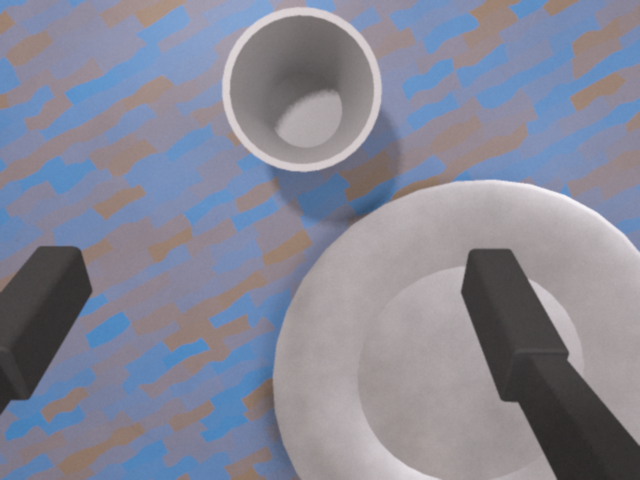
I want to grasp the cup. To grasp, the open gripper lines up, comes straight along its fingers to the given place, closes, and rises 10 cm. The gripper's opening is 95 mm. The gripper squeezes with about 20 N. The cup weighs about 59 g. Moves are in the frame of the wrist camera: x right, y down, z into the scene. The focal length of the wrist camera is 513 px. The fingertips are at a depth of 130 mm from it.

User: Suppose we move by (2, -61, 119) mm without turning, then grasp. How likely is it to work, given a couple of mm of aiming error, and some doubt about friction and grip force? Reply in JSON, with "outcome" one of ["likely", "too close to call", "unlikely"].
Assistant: {"outcome": "too close to call"}
